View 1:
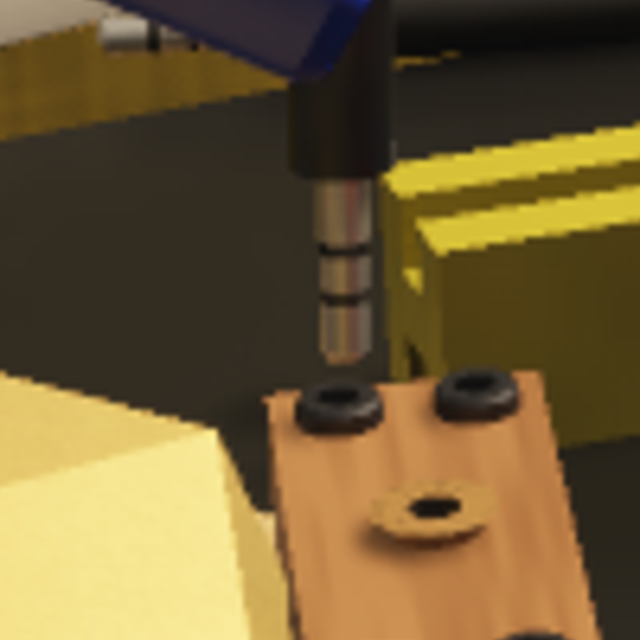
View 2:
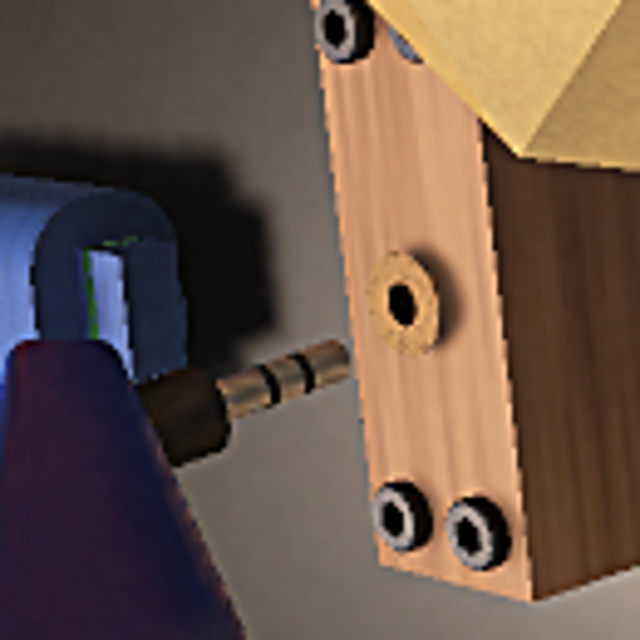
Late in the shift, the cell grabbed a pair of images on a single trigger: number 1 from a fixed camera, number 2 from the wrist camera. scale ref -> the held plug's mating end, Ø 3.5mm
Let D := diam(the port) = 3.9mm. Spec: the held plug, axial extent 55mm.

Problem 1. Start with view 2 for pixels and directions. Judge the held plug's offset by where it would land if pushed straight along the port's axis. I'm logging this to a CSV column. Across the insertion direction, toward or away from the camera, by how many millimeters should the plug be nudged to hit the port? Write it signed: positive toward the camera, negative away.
-5

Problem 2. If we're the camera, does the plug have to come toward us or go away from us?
away from us

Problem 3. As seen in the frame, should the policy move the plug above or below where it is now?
Above

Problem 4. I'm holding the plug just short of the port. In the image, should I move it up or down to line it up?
up

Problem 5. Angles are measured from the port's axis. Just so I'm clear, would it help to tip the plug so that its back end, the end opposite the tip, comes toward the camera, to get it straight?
Yes

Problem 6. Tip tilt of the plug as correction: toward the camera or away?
As correction, the tip should be tilted 4° away from the camera.

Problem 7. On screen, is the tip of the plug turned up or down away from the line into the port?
up

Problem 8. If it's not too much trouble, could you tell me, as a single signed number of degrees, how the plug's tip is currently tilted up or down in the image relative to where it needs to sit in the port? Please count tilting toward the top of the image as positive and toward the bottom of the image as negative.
+5°

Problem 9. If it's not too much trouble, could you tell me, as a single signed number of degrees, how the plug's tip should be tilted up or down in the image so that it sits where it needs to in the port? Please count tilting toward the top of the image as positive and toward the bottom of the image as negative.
-5°
